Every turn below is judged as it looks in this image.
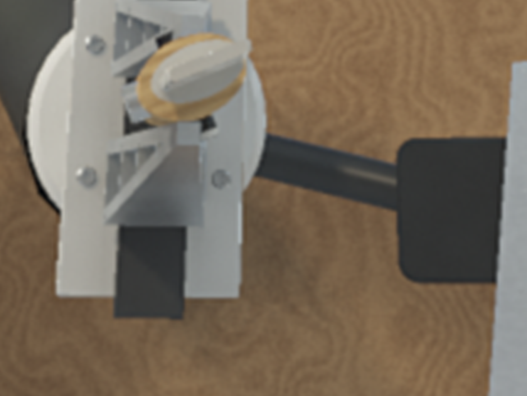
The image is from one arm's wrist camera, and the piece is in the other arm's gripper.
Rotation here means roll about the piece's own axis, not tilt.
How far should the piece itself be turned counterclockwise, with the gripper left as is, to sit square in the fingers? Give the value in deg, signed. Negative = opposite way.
-23
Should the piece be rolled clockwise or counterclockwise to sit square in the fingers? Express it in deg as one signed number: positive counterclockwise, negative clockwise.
-23
